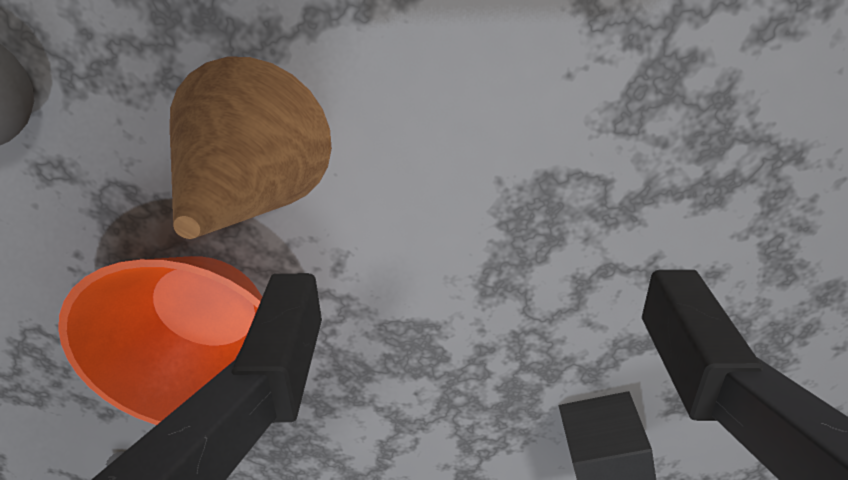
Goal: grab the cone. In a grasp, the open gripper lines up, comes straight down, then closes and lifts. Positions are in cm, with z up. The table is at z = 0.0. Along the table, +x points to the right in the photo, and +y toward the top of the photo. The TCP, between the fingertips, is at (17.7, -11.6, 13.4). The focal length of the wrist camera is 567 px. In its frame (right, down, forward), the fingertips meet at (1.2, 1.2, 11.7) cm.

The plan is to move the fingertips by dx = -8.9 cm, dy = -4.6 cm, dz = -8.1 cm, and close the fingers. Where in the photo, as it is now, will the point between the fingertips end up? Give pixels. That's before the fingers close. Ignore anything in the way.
(219, 261)

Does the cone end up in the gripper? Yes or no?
No
